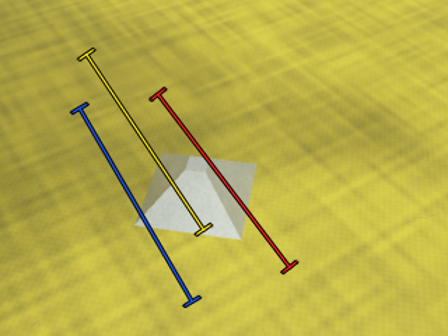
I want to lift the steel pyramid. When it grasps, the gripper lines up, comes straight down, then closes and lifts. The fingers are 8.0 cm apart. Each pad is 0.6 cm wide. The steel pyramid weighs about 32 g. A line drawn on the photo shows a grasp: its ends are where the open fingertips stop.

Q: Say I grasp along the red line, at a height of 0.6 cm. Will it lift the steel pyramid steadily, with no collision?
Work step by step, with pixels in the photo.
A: Open fingertips: (158, 94) and (289, 267)
Way in: clear.
The fingers overlap it by 0.5 cm from their tips.
They meet a corner or a slope.
That's too steep for friction to hold.
Answer: No.
